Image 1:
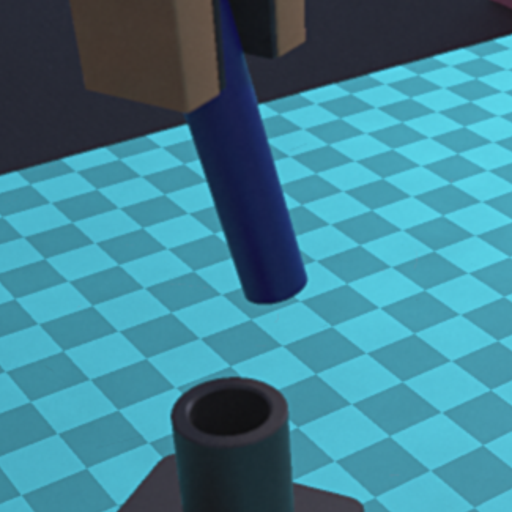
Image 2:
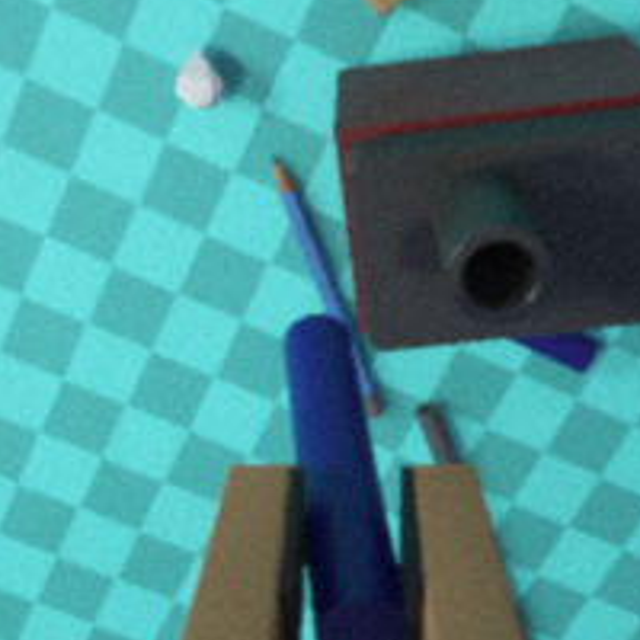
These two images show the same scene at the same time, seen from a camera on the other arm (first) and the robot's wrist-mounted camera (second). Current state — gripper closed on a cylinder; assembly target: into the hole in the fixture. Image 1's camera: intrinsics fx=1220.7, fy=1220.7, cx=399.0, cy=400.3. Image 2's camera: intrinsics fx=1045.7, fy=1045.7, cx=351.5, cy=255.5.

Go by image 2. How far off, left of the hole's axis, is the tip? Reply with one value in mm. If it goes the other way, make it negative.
+39

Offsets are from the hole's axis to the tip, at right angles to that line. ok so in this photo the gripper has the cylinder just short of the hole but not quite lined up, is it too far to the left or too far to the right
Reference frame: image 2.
too far to the left

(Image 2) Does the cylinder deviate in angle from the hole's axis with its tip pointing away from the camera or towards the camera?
Towards

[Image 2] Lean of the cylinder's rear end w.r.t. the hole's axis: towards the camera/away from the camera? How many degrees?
Away, 10°

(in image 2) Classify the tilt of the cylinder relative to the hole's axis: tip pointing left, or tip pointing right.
Left

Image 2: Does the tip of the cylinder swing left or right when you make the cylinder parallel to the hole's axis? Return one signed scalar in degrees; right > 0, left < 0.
+6

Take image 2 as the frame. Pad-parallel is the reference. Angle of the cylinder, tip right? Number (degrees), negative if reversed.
-7

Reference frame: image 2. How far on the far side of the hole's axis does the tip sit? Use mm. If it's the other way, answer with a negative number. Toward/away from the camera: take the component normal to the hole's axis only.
+8

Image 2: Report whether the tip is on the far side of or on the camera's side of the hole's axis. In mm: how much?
Far side, 8 mm

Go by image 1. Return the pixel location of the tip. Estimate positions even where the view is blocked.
(275, 285)

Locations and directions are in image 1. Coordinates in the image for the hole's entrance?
(229, 409)

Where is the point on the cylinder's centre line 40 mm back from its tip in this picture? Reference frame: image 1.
(221, 111)

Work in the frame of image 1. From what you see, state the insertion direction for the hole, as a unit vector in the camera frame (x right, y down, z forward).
[-0.01, 0.80, 0.60]

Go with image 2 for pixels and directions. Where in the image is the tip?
(316, 342)

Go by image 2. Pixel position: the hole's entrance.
(500, 276)

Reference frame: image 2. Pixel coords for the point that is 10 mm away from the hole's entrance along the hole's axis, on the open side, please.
(507, 296)

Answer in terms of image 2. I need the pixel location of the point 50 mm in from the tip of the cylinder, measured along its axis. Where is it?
(344, 518)

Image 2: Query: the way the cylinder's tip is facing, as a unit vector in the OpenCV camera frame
[-0.12, -0.50, 0.86]

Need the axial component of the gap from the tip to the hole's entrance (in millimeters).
3 mm

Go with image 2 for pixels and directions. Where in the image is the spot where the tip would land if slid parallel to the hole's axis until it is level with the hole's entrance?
(317, 335)

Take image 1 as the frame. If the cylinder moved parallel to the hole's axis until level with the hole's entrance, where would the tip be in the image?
(276, 298)
